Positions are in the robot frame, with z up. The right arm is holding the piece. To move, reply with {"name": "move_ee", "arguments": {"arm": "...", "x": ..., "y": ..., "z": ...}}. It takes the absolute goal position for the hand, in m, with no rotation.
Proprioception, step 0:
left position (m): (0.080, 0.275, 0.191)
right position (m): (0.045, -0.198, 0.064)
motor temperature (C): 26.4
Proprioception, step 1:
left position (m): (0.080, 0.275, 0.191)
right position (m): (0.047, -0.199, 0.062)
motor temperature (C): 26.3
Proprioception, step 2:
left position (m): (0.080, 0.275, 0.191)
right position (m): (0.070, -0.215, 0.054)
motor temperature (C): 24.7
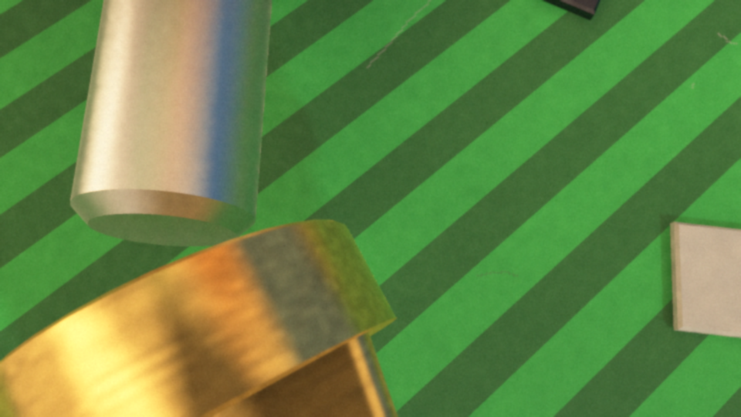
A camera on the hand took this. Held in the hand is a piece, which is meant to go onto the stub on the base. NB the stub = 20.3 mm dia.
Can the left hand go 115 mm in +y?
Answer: {"name": "move_ee", "arguments": {"arm": "left", "x": 0.080, "y": 0.390, "z": 0.191}}
